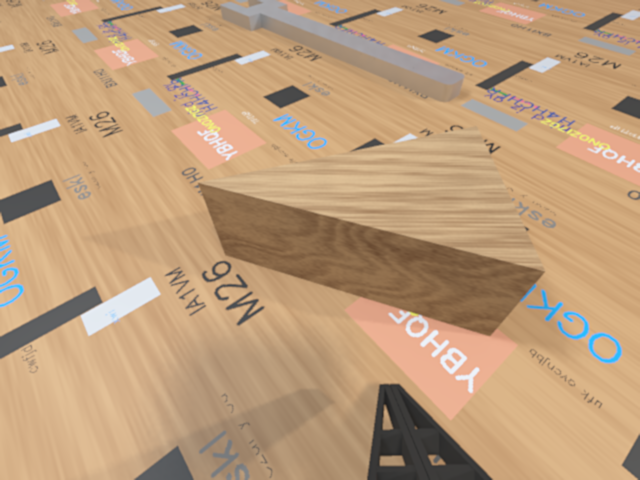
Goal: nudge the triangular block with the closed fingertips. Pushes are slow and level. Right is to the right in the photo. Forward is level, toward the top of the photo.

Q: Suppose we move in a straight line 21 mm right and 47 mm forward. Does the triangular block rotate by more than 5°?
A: Yes

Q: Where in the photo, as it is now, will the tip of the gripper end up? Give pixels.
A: (429, 260)

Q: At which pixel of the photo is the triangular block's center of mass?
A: (391, 225)

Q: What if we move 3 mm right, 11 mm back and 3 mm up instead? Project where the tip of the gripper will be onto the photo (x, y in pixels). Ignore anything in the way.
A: (406, 433)

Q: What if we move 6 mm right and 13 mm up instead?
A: (420, 376)

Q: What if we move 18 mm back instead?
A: (398, 463)

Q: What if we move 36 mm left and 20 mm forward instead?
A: (271, 327)
